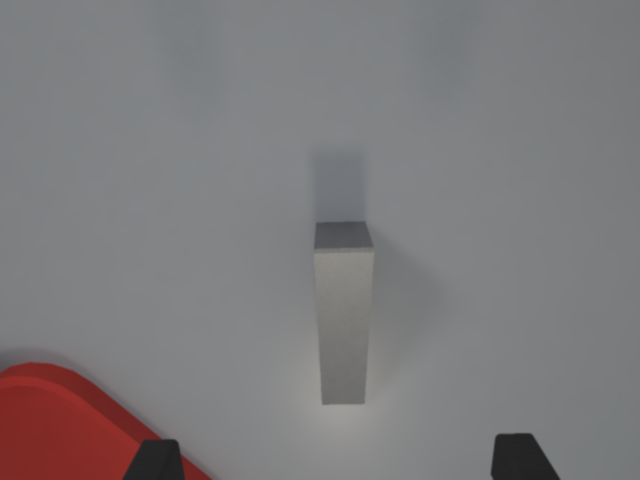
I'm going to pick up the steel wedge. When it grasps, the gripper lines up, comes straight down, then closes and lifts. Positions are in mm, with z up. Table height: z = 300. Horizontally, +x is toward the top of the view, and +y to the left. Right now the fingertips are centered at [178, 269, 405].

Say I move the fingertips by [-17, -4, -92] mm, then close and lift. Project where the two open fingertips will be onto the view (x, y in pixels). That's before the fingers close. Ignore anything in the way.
[254, 333] and [422, 329]

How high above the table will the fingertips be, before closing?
13 mm

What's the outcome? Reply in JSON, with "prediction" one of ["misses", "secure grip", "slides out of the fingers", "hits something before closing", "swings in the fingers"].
{"prediction": "secure grip"}

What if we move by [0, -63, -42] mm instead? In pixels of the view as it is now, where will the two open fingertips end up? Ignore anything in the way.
[391, 366] and [621, 362]
